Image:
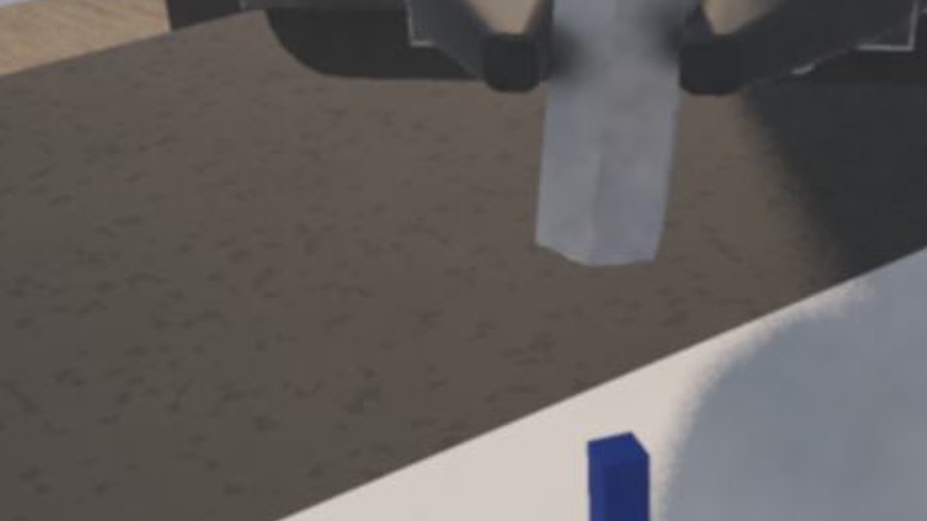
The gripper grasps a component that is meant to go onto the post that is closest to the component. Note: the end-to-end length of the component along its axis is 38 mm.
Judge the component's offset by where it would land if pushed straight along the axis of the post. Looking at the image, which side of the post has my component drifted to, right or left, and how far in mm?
Left, 1.8 mm
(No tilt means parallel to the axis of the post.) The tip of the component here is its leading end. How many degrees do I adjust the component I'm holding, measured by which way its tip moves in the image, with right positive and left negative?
7°
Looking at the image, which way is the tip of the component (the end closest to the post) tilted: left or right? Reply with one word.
left
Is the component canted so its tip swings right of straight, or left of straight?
Left
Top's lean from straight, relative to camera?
2° toward the camera.
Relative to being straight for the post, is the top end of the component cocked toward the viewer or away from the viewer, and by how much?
Toward the viewer, 2°
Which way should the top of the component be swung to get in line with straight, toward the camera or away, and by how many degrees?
Away from the camera, 2°
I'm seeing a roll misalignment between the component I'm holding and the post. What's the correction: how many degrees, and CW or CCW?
31° CCW
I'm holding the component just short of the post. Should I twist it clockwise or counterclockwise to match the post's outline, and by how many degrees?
Counterclockwise, 31 degrees.
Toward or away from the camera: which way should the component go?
Away from the camera
